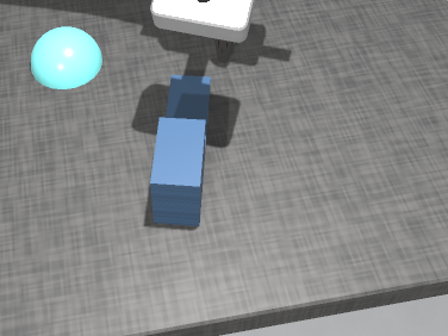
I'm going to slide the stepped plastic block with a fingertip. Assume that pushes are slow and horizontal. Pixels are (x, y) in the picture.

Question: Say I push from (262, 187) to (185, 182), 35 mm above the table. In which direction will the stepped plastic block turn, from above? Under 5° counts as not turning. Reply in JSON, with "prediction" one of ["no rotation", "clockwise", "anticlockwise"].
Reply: {"prediction": "clockwise"}
